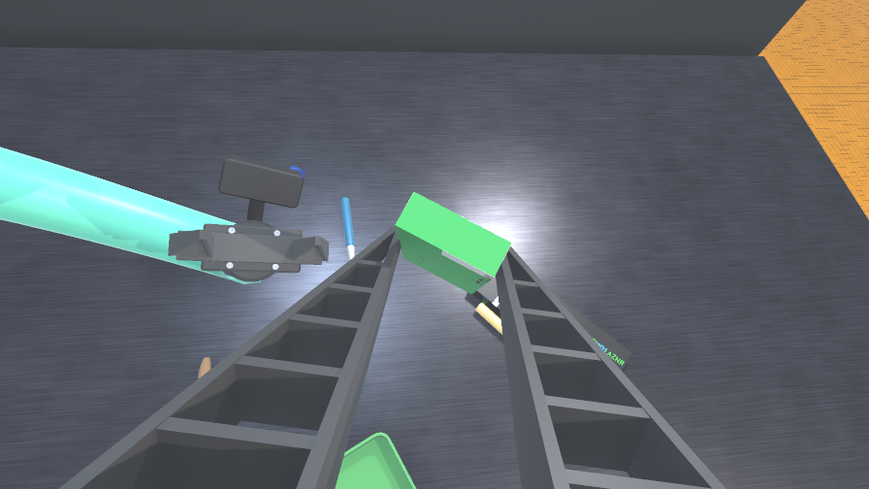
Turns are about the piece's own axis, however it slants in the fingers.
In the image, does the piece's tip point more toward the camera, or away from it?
Away
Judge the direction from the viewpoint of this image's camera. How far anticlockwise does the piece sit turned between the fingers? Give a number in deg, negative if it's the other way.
-21
